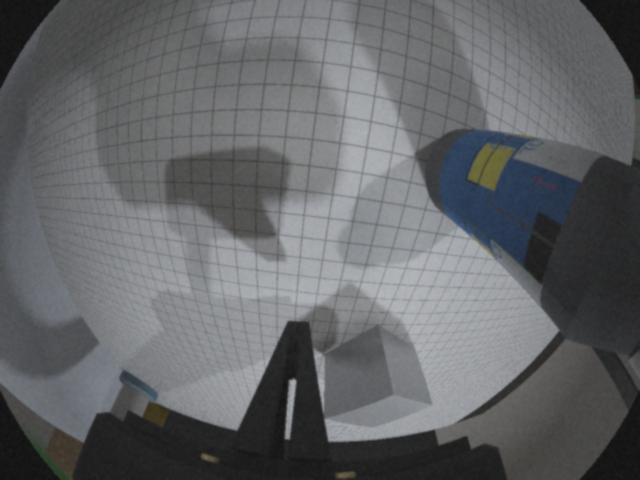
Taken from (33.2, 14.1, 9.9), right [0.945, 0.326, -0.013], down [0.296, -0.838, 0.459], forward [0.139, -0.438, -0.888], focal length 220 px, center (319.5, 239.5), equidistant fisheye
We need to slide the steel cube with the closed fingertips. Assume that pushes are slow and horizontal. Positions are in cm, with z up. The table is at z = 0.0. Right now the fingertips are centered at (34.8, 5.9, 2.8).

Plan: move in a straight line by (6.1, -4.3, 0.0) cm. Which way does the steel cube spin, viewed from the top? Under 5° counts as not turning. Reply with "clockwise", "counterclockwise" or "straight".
straight
